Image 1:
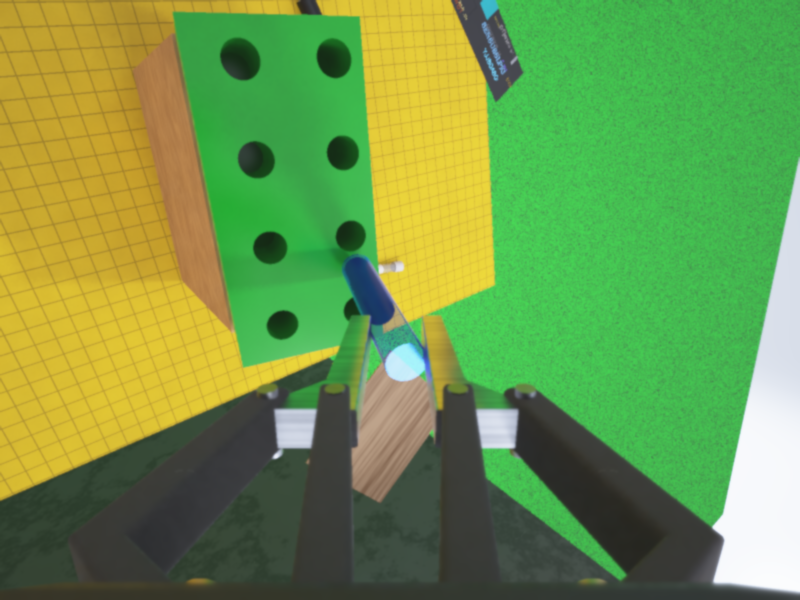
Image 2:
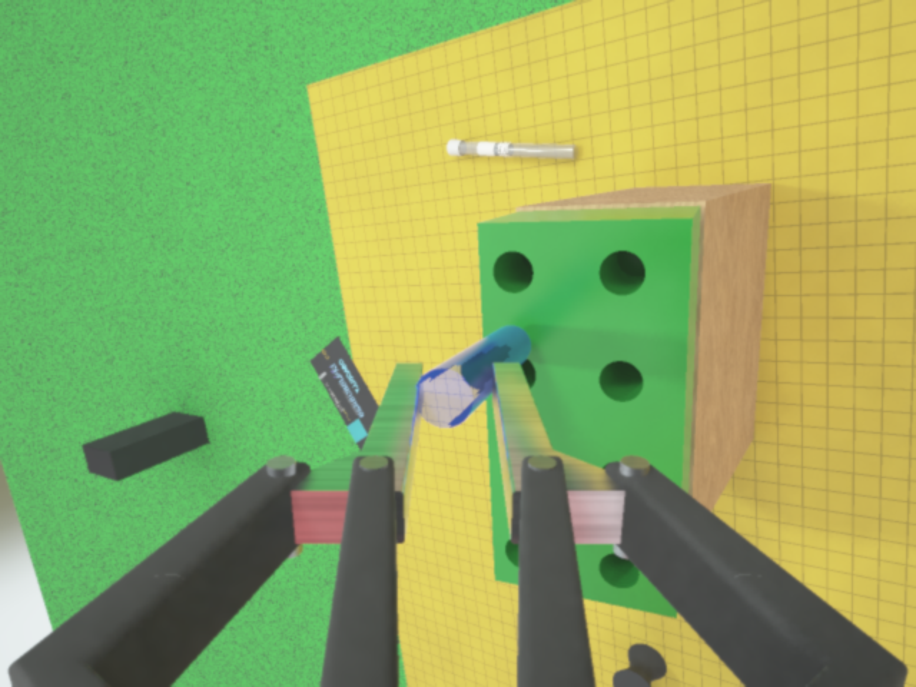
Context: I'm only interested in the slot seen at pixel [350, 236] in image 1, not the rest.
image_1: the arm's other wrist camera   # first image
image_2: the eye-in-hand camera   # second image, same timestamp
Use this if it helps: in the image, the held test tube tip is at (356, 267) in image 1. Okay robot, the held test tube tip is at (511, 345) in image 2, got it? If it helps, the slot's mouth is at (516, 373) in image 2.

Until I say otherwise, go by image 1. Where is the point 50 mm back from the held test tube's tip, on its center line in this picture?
(384, 320)

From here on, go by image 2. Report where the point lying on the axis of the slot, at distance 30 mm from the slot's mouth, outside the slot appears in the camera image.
(487, 403)

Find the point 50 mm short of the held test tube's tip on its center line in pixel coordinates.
(474, 374)

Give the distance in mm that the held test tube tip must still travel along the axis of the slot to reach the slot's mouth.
8 mm

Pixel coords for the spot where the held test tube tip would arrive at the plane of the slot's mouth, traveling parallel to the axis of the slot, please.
(518, 339)

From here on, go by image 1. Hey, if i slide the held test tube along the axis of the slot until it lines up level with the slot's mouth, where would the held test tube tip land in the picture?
(351, 263)

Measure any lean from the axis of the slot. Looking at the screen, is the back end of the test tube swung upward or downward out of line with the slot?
downward

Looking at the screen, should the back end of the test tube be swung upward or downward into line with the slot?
upward

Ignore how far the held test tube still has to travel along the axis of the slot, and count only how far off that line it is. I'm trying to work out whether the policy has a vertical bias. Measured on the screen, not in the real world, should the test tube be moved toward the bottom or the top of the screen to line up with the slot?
Top

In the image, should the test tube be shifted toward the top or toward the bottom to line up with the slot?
Toward the top

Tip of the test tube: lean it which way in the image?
Left

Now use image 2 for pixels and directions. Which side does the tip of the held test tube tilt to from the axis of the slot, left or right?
left

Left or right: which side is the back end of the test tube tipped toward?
Right
